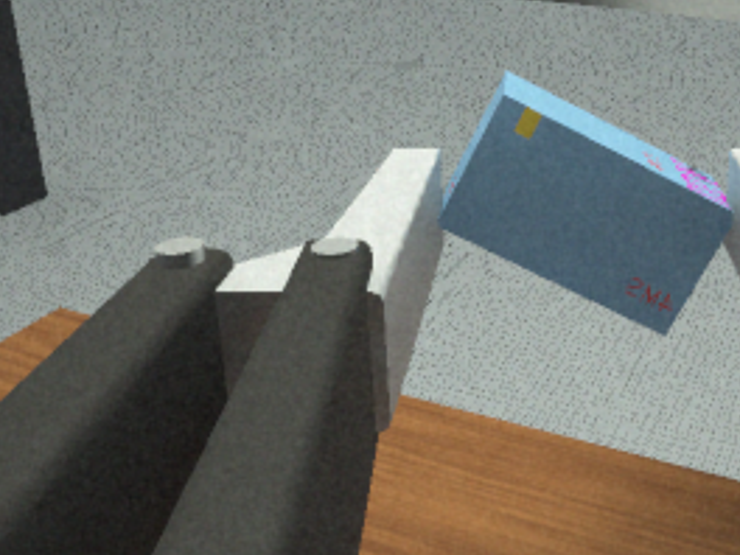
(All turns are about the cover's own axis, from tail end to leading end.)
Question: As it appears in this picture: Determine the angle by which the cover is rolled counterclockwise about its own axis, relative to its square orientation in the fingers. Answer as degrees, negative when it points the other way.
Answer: -28

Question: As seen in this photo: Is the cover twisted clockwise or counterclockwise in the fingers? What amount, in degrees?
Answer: Clockwise, 28°

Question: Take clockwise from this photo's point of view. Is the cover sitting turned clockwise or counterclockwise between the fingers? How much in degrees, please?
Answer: Clockwise, 28°

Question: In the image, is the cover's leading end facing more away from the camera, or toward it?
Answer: Away
